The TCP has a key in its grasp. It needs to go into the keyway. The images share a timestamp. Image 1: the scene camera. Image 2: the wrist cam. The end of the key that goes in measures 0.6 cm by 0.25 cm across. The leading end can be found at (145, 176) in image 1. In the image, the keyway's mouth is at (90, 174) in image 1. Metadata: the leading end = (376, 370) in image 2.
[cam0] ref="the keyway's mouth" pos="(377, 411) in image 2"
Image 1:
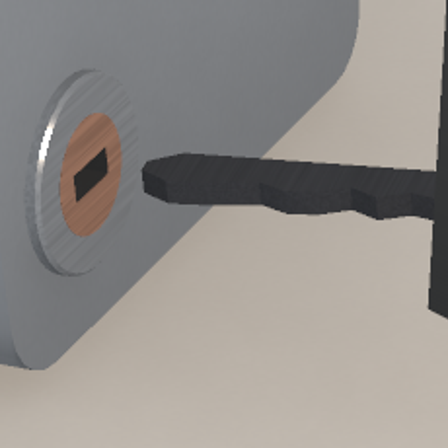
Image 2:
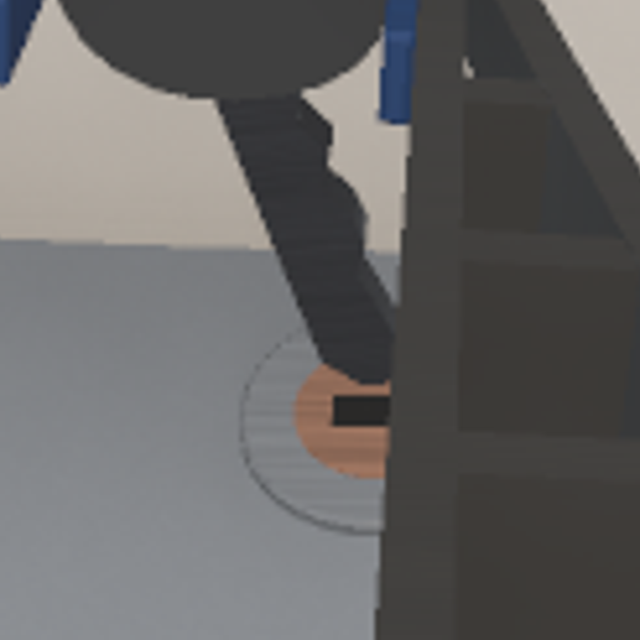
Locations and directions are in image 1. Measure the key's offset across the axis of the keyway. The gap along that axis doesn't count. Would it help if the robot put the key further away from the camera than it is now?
Yes
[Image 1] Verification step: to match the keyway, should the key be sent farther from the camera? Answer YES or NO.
YES
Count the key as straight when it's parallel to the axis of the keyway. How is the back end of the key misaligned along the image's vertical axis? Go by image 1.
Tilted up
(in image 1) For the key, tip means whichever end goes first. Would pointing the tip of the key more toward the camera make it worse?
Yes
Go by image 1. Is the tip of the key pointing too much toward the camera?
Yes
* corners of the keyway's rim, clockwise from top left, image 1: (72, 176), (105, 146), (108, 172), (76, 203)
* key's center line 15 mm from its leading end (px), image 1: (296, 187)
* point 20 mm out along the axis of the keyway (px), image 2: (358, 233)
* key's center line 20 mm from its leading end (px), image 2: (302, 182)
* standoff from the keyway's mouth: 6 mm
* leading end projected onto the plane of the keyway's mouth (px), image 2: (381, 422)
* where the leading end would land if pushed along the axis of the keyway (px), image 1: (87, 167)
